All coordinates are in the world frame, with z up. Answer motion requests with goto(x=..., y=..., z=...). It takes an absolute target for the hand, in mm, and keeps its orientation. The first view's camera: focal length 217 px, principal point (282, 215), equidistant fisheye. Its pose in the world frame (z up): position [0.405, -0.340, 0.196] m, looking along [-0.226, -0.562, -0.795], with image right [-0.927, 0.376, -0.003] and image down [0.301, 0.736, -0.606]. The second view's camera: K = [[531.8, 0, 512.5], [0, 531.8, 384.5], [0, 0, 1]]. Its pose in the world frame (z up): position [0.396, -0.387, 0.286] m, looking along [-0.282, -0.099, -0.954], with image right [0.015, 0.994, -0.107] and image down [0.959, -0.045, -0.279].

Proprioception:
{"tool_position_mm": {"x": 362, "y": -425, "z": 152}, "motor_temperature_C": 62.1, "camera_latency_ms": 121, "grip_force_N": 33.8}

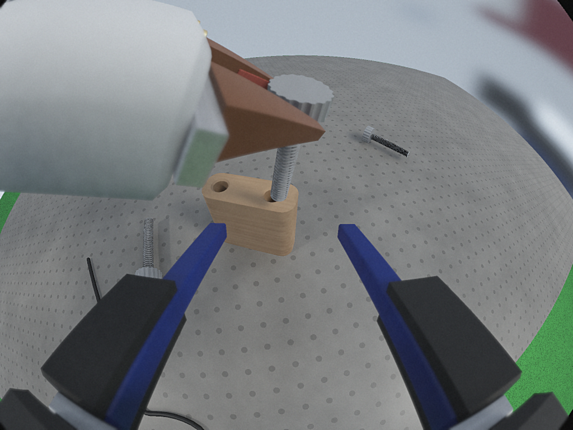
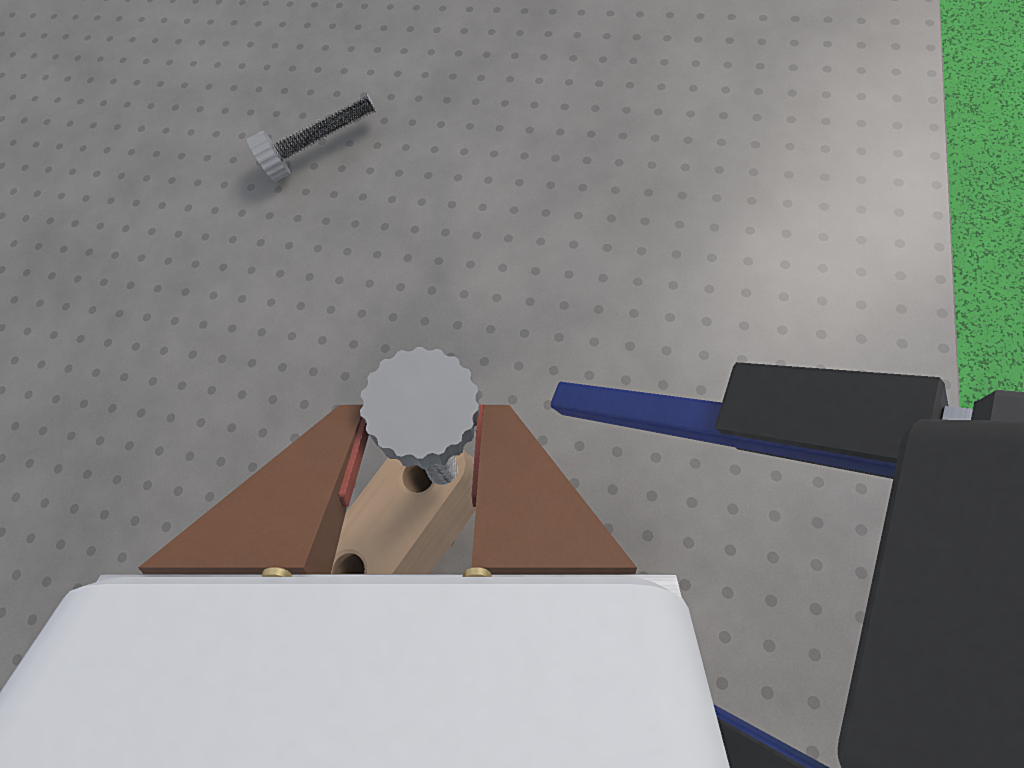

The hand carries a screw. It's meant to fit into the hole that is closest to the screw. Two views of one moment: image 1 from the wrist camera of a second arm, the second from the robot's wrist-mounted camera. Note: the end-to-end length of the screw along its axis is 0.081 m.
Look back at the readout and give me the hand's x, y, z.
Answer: {"x": 362, "y": -425, "z": 152}
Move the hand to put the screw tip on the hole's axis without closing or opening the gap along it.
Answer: goto(x=362, y=-439, z=152)
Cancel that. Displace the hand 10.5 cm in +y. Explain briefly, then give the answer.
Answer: Now at {"x": 362, "y": -425, "z": 152}
Move by {"x": 0, "y": 105, "z": 0}
x: 362 + 0 = 362
y: -425 + 105 = -320
z: 152 + 0 = 152
Final answer: goto(x=362, y=-320, z=152)
